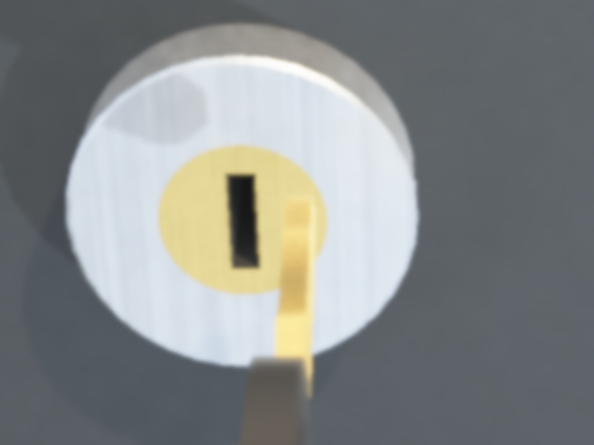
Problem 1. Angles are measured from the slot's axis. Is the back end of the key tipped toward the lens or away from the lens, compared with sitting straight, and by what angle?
Away from the lens, 5°

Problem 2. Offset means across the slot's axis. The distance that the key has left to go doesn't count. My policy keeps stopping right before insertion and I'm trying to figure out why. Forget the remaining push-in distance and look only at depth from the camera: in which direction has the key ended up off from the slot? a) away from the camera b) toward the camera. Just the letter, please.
b

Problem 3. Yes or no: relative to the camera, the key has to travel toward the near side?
No

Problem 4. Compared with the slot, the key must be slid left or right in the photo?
Left
